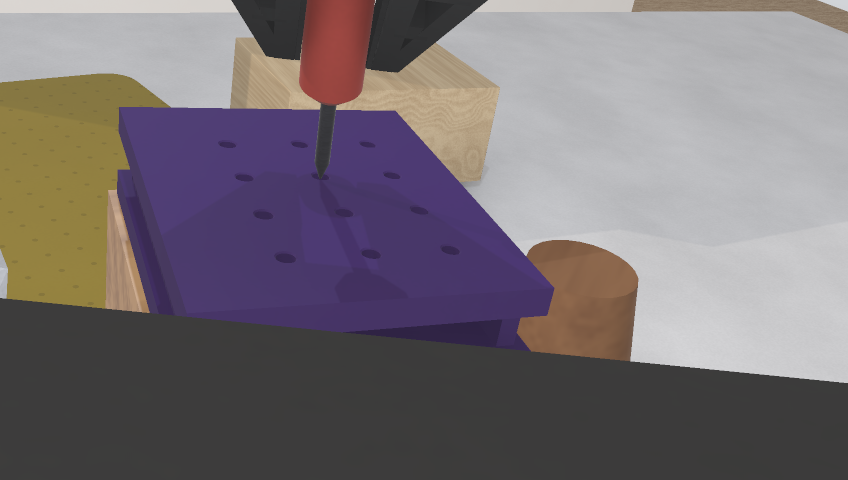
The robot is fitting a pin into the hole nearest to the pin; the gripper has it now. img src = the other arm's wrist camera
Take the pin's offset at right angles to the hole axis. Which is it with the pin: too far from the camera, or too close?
Too close to the camera, 1.5 mm.
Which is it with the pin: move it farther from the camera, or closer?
Move it farther from the camera, 1.5 mm.
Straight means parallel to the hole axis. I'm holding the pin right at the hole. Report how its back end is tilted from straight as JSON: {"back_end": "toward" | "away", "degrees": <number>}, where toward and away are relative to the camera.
{"back_end": "toward", "degrees": 18}
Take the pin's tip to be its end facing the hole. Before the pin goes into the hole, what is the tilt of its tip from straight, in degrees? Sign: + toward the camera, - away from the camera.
-18°
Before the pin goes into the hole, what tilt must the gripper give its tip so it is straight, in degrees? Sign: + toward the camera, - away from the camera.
+18°
